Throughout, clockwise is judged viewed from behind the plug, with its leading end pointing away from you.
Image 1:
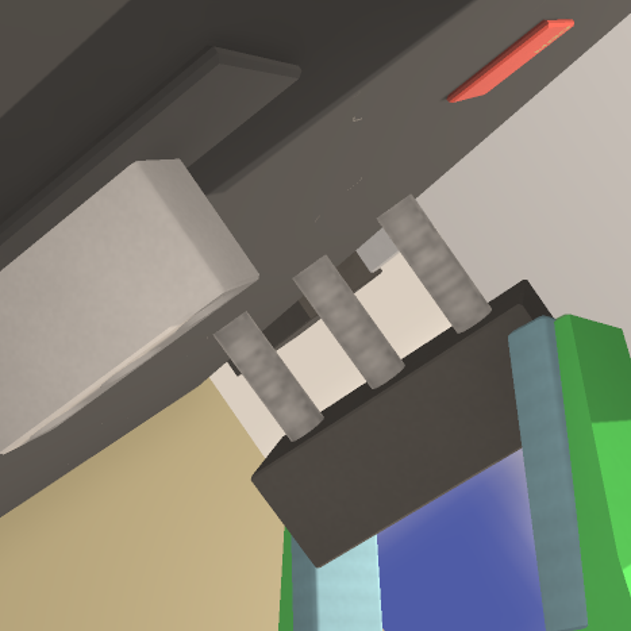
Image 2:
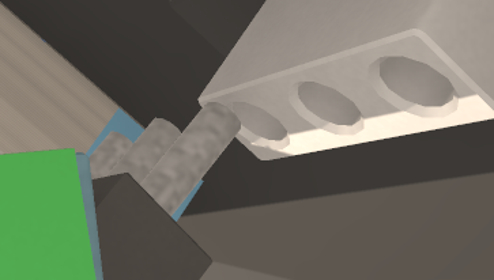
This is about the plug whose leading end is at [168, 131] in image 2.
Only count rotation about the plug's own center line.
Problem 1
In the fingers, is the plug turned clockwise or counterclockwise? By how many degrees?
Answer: 30 deg clockwise
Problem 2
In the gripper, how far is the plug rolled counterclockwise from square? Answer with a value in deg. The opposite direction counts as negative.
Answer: -30
